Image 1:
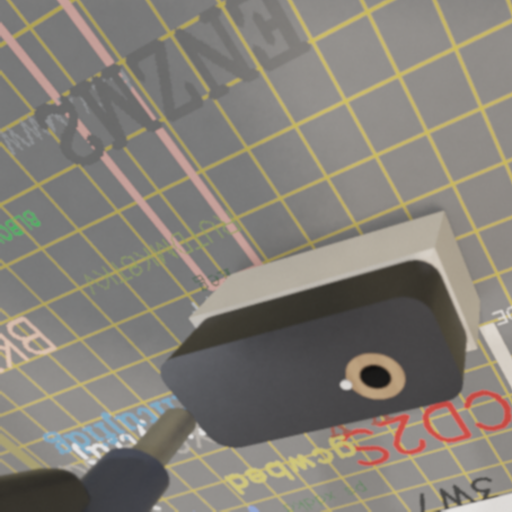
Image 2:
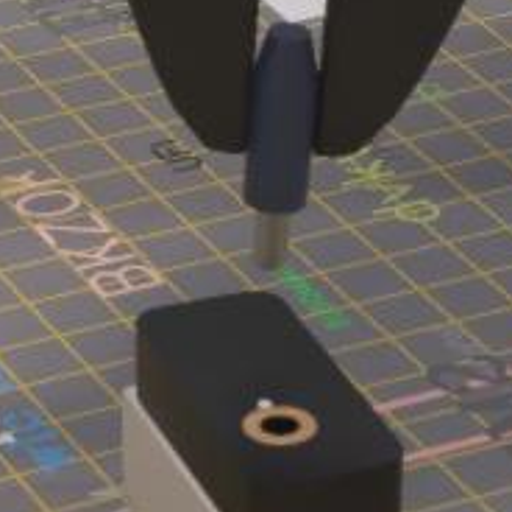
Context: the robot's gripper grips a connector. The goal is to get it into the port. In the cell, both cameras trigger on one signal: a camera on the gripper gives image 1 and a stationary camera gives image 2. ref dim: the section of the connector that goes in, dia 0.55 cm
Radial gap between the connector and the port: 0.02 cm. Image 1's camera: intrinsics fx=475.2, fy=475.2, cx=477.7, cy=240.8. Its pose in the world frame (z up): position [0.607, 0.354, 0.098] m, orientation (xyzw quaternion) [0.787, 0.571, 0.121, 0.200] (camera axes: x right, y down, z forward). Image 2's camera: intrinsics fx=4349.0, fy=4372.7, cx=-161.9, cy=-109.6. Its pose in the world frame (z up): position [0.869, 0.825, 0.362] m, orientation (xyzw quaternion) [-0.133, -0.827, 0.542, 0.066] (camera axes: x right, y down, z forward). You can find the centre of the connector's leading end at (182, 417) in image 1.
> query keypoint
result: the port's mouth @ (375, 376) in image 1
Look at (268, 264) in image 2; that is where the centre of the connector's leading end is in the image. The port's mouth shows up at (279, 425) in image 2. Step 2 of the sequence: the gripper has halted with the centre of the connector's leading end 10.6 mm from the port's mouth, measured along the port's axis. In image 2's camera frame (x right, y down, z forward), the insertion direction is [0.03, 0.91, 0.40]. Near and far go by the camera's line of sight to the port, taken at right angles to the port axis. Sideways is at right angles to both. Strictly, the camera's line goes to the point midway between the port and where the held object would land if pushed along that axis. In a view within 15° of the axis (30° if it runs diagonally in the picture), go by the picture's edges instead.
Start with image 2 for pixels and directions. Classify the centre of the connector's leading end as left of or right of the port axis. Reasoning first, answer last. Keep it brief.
Leading end at (268, 264), port at (279, 425)
Gap along the axis ≈ 10.6 mm
Pushed straight in, it lands at (268, 325)
Its miss has a component of 12.1 px left
Scale that way ≈ 6.74 px/mm
Offset = 12.1 / 6.74 = 1.8 mm
Final answer: Left

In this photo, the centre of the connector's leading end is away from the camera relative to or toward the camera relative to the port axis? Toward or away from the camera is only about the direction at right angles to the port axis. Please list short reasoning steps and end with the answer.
Image 2: leading end at (268, 264), port at (279, 425)
Image 1: leading end at (182, 417), port at (375, 376)
Let g be the gap along the axis, d the offset away from image 2's camera, and s the offset to the right in image 2
s ≈ -1.8 mm
In image 2 it looks 24.1 mm out along the axis: 0.86 g + 0.51 d = 24.1
In image 1 it looks -27.8 mm across the axis (right is positive): -0.96 d - 0.26 s = -27.8
Solving: g = 10.6 mm, d = 29.4 mm
Final answer: Away

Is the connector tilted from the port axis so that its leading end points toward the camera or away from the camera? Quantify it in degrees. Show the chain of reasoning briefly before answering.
Leading end at (268, 264)
30 mm back along its center line: (284, 85)
If it were straight, that would be at (269, 85)
The difference has a component of 0.9 px away from the camera
At about 3.02 px/mm, that's 0.9 / 3.02 = 0.3 mm
Its back end leans asin(0.3 / 30) = 1° that way, so its leading end points toward the camera
Final answer: Toward, 1 degree

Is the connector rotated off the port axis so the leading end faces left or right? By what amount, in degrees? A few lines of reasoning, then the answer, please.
Leading end at (268, 264)
30 mm back along its center line: (284, 85)
If it were straight, that would be at (269, 85)
The difference has a component of 14.7 px right
At about 6.77 px/mm, that's 14.7 / 6.77 = 2.2 mm
Its back end leans asin(2.2 / 30) = 4° that way, so its leading end points left
Final answer: Left, 4 degrees
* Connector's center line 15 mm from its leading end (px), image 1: (113, 498)
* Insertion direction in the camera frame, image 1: [0.04, -0.45, 0.89]
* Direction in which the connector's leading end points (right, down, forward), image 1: [0.04, -0.39, 0.92]
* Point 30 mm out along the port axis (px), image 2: (281, 243)
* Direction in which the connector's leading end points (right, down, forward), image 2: [-0.04, 0.92, 0.40]
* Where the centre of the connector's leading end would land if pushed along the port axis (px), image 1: (216, 372)

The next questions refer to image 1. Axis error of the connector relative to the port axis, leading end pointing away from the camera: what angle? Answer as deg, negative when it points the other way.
3

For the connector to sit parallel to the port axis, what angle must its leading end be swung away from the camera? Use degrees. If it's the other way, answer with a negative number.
-3

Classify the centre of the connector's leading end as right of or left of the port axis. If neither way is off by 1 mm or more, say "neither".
Left
